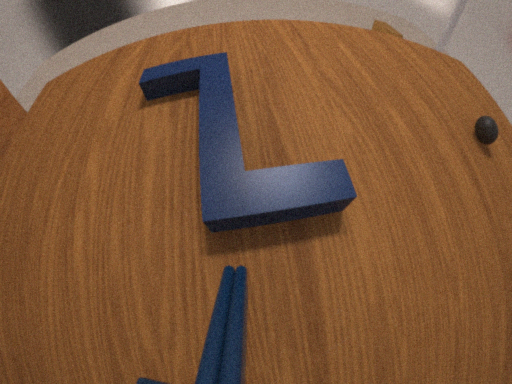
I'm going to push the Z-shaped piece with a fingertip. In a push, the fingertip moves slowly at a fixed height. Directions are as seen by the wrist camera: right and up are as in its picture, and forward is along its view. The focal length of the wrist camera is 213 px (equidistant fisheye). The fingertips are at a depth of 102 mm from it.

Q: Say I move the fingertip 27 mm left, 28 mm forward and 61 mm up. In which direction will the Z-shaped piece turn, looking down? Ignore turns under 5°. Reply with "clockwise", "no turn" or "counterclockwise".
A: clockwise

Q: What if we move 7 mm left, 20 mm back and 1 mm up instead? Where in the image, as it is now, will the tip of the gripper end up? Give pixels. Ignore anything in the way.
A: (215, 299)
